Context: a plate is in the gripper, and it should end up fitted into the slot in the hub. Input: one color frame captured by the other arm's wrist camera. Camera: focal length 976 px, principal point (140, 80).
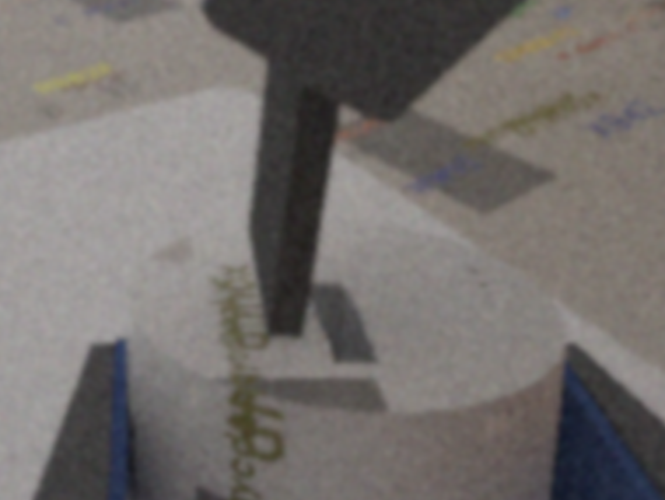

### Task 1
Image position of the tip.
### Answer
(273, 281)

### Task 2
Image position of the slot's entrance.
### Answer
(340, 318)

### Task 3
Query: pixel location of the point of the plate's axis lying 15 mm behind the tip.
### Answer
(289, 165)

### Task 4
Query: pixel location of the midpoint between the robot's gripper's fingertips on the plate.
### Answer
(303, 10)

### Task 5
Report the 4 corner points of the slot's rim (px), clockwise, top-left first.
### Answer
(305, 281), (343, 281), (381, 361), (335, 361)

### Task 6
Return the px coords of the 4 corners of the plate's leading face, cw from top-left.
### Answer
(247, 230), (278, 230), (303, 339), (266, 339)

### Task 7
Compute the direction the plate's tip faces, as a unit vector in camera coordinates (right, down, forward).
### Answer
[-0.04, 0.86, 0.50]

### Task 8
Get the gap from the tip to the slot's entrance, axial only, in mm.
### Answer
3

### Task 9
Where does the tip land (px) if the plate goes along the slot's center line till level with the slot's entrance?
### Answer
(272, 304)

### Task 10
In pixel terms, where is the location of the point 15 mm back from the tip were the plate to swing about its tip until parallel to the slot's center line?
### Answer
(277, 146)

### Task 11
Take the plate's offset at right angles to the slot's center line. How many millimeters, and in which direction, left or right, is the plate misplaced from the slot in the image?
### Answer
7 mm, left

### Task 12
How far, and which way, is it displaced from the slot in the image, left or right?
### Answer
7 mm left

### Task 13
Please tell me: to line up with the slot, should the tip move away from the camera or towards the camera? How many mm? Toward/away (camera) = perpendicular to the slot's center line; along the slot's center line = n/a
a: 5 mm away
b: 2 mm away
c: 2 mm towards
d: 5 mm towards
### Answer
c

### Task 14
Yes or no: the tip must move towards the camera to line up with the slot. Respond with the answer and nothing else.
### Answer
yes

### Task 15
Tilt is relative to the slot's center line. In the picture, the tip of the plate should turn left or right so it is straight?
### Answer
right

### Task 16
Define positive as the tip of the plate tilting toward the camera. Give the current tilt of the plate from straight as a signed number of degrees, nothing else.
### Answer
-16

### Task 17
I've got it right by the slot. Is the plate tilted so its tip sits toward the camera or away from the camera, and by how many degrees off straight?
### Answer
Tip away from the camera, 16°
